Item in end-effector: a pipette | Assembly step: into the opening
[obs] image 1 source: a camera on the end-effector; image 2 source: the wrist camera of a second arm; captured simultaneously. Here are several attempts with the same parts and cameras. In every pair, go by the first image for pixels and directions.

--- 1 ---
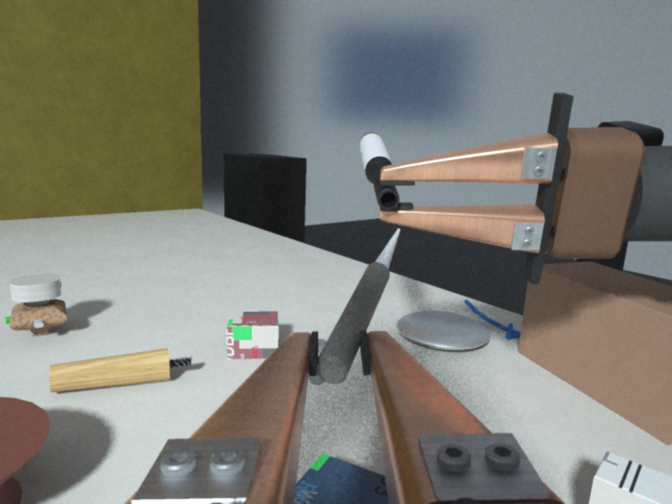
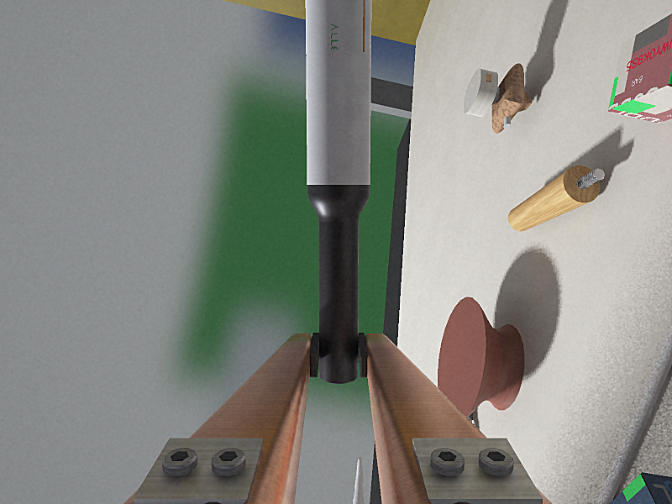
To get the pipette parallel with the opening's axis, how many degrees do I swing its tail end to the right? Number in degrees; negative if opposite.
16
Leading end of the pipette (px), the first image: [398, 229]

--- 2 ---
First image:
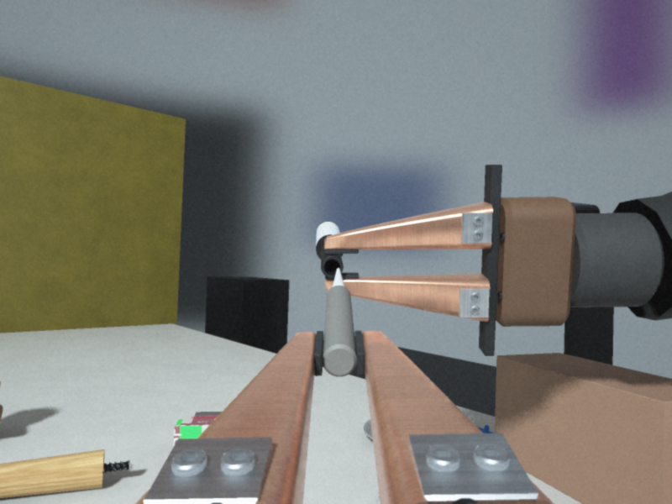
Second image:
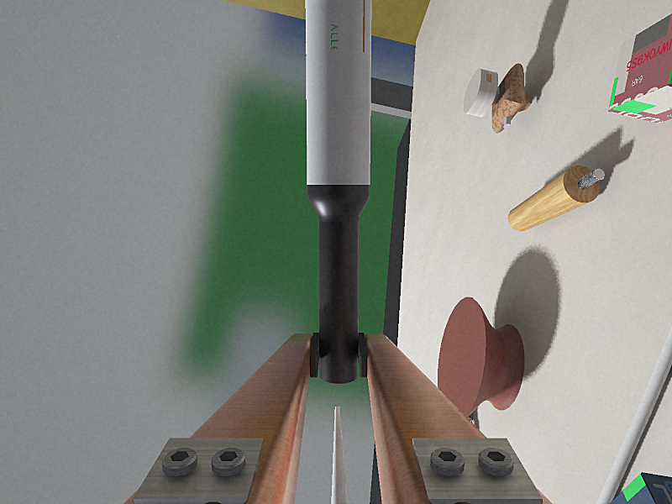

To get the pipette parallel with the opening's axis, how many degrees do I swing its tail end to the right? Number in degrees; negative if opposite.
2
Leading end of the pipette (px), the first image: [338, 269]

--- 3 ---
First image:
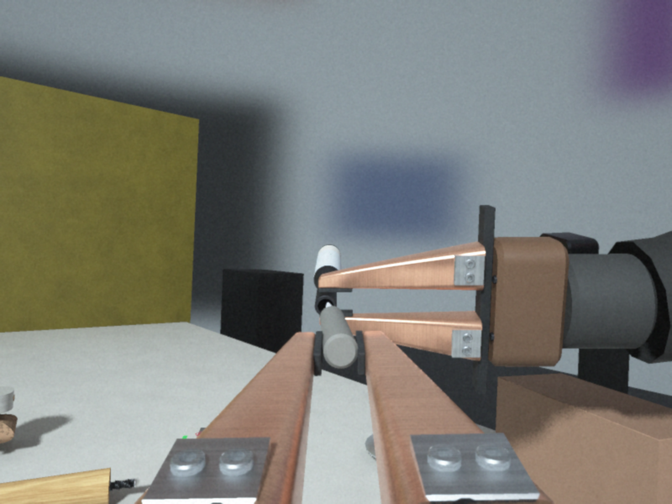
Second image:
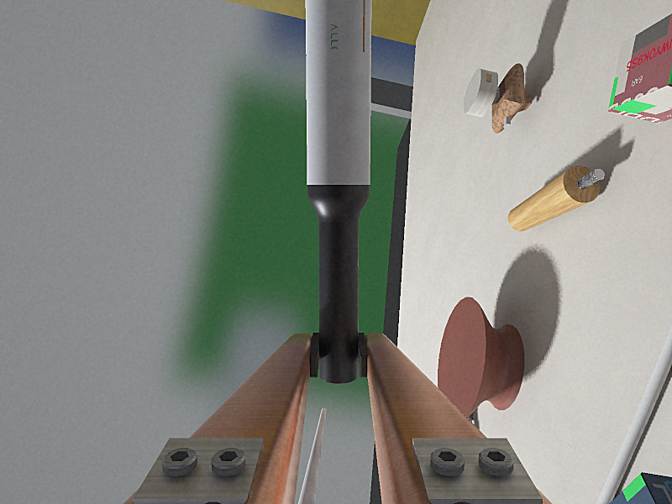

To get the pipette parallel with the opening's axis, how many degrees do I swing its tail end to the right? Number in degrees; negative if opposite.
-2
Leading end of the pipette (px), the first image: [328, 303]

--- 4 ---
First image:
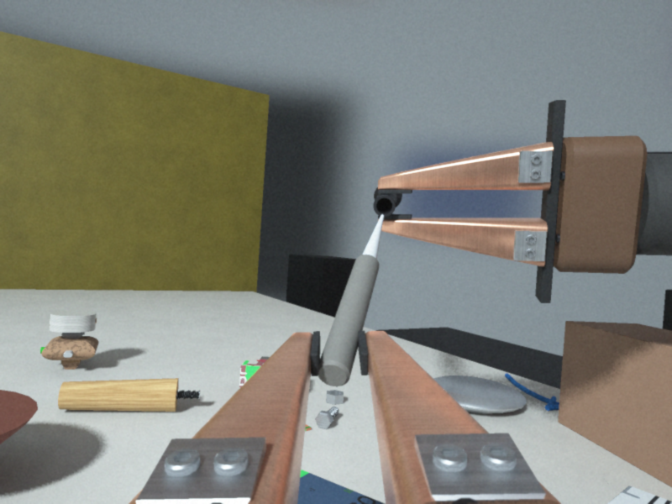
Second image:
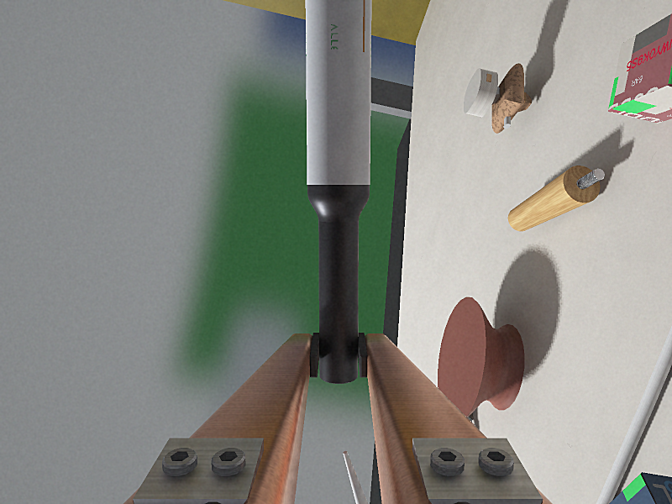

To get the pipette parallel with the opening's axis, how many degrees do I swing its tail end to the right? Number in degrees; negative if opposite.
5
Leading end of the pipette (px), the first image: [382, 215]

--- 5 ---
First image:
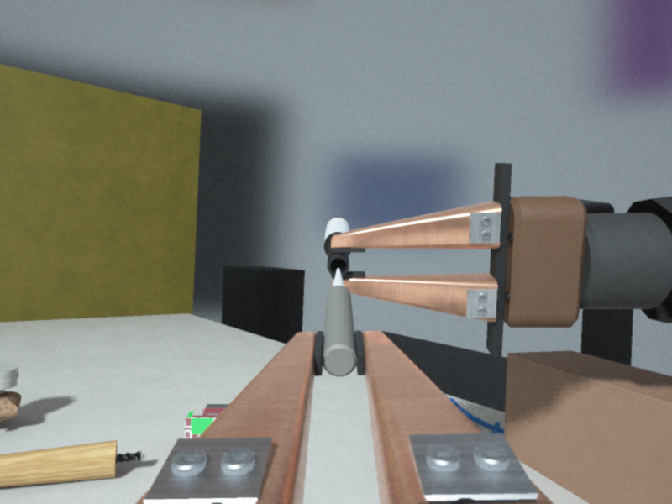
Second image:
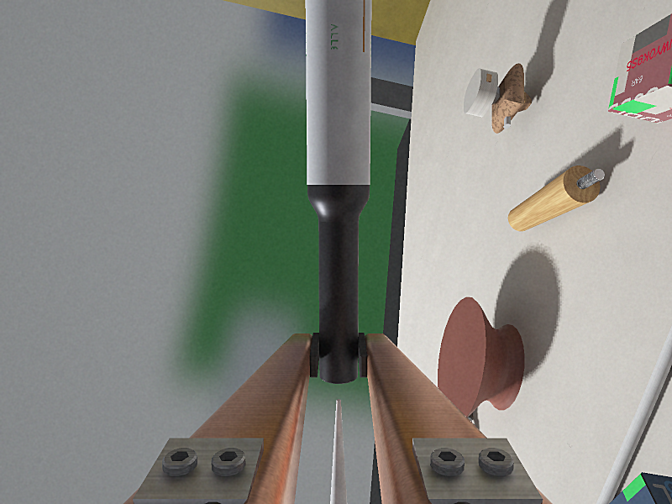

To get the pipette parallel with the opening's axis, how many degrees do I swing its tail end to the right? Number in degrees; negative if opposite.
0
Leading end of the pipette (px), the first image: [338, 269]

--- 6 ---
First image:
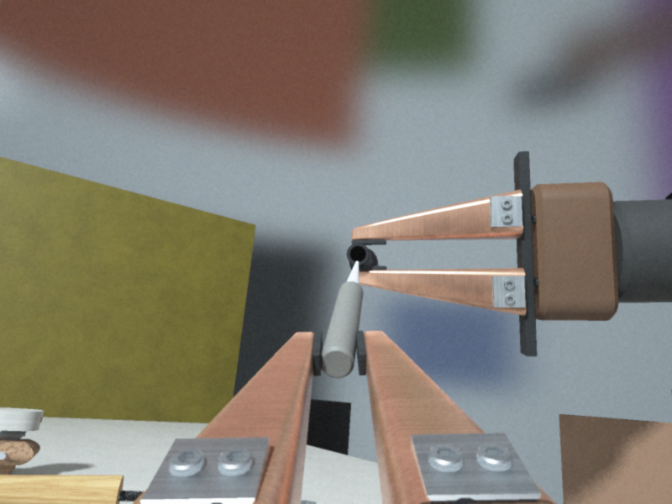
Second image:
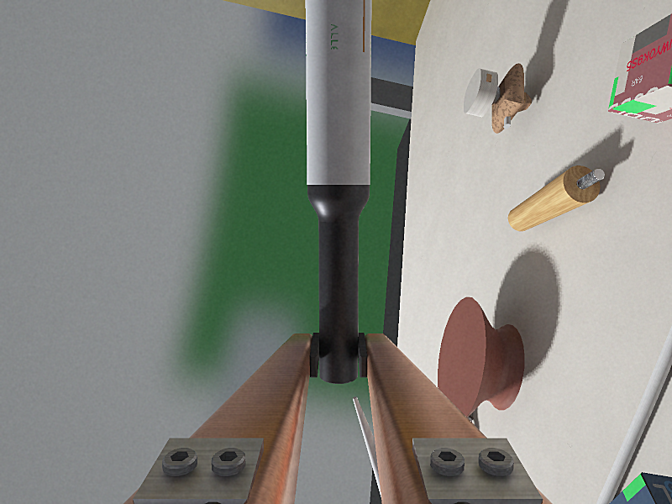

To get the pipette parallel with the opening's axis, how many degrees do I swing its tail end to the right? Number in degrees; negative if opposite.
0
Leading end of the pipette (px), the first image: [357, 262]
